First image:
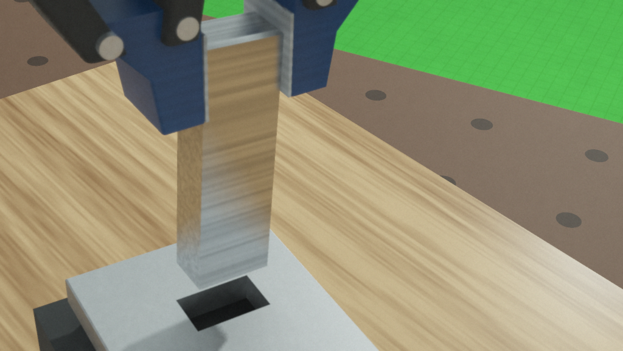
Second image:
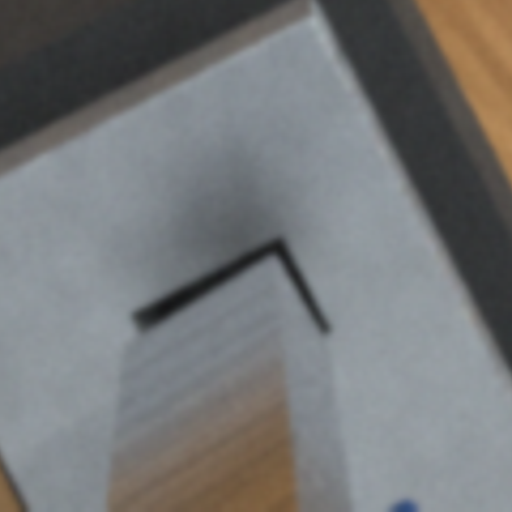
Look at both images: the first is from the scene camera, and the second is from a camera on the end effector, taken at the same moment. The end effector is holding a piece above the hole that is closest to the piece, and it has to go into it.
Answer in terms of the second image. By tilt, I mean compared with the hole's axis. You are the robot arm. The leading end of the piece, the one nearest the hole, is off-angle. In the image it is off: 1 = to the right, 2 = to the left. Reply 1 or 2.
2
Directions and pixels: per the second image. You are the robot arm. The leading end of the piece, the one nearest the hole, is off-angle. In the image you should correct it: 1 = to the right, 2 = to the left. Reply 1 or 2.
1
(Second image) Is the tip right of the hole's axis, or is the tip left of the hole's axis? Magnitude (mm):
0.4 mm left
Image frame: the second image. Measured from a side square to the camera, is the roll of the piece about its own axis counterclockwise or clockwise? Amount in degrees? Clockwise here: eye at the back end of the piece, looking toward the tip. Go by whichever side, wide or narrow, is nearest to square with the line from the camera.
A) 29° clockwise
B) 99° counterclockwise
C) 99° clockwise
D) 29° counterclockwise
D
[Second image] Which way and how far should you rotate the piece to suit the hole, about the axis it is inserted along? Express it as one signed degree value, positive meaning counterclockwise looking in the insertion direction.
-3°
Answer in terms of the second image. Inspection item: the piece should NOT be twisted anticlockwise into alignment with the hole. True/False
True
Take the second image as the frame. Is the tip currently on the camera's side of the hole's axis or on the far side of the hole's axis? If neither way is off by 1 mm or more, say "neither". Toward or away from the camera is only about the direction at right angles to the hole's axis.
Camera's side
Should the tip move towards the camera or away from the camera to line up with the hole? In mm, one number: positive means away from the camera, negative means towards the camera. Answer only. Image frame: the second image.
3.3
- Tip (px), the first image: (222, 267)
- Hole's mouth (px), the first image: (223, 302)
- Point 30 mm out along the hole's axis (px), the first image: (221, 201)
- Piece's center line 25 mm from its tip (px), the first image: (225, 179)
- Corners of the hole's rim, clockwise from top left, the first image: (175, 300), (246, 274), (270, 304), (198, 331)
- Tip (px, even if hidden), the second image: (226, 340)
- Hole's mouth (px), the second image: (230, 323)
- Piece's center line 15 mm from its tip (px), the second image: (228, 441)
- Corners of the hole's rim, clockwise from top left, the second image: (129, 314), (281, 235), (332, 332), (179, 410)
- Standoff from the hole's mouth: 8.2 mm
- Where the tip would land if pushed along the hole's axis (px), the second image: (228, 293)
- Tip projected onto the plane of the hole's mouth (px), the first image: (222, 292)
